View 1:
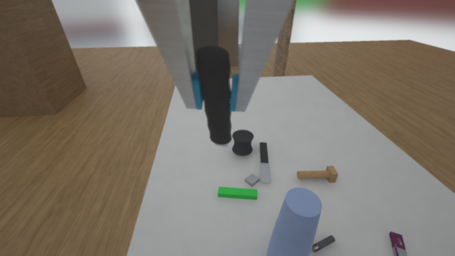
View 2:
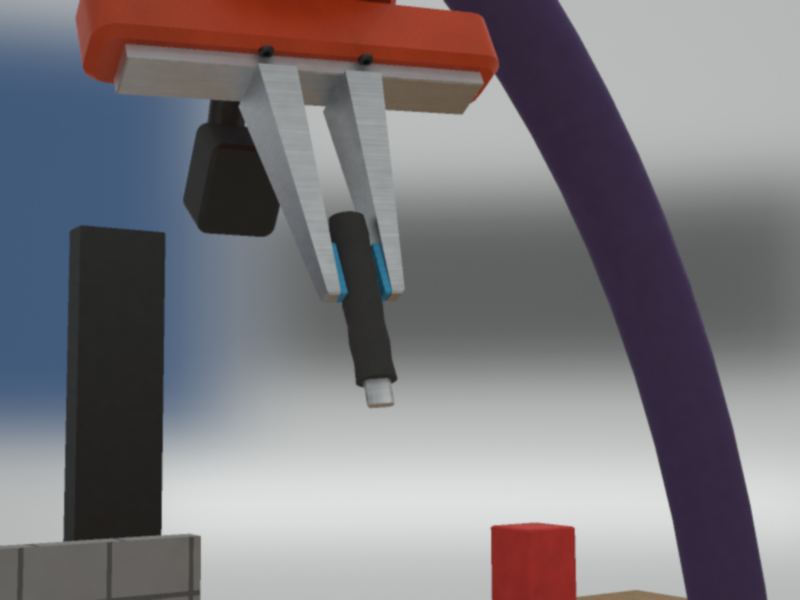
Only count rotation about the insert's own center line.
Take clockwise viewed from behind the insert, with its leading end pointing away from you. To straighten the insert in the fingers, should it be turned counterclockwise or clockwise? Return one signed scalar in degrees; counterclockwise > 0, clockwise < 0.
+9

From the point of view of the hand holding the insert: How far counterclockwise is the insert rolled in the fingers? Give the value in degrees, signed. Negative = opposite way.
-9
